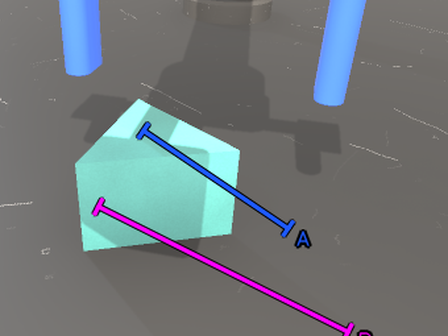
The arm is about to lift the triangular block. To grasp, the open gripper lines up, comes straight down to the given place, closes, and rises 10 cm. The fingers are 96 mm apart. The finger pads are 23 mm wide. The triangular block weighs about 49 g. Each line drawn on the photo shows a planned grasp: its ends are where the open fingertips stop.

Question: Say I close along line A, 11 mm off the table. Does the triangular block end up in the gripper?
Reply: No
